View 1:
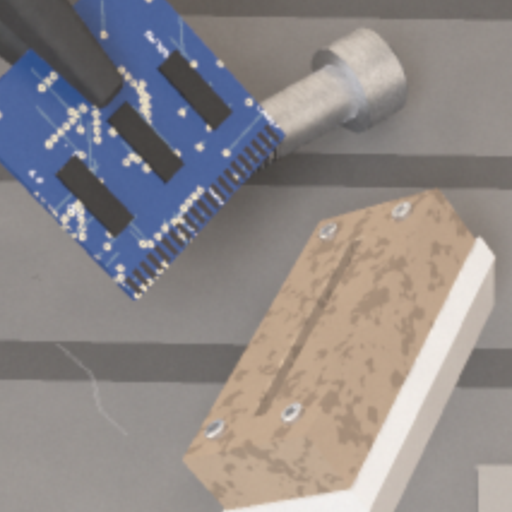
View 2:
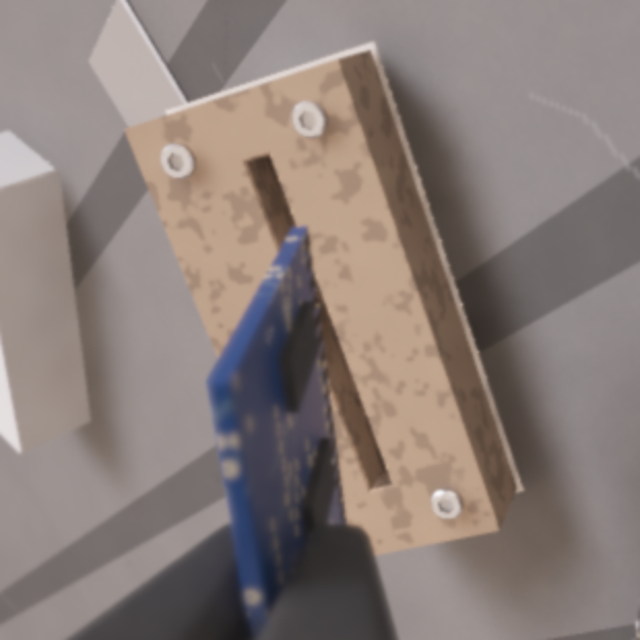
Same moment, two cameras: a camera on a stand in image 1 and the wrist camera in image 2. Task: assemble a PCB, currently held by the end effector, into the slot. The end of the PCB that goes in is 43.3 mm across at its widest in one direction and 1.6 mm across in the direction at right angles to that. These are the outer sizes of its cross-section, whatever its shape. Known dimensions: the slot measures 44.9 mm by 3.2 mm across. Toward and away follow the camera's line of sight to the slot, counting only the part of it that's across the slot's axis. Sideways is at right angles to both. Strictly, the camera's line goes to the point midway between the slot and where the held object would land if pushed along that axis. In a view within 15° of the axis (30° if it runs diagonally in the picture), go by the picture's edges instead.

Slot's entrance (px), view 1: [309, 323]
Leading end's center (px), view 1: [212, 216]
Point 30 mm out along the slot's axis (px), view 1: [209, 198]
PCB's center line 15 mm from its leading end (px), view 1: [153, 152]
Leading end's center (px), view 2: [326, 423]
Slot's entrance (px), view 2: [322, 331]
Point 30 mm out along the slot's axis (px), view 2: [225, 420]
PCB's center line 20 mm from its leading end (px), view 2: [302, 512]
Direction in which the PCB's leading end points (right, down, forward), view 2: [-0.04, -0.39, 0.92]
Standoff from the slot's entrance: 23.6 mm
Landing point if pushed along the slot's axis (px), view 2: [387, 352]
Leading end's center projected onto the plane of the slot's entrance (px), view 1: [289, 312]
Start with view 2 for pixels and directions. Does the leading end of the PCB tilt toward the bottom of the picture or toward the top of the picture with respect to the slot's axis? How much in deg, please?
1° up
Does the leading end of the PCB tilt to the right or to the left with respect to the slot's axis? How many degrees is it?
12° left
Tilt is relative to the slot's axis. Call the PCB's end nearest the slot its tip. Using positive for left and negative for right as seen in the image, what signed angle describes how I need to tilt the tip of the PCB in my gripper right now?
-12°
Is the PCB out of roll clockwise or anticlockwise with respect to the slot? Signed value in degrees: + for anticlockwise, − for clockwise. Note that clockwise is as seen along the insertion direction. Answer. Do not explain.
-14
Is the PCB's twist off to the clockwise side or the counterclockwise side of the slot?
clockwise
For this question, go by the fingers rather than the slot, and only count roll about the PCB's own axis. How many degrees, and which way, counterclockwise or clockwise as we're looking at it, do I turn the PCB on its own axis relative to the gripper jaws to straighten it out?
3 degrees clockwise
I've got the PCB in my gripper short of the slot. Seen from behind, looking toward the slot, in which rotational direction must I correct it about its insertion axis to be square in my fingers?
Clockwise
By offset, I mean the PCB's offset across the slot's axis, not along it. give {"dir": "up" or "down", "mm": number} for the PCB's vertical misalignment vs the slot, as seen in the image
{"dir": "down", "mm": 2.4}
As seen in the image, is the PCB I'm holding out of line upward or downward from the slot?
downward
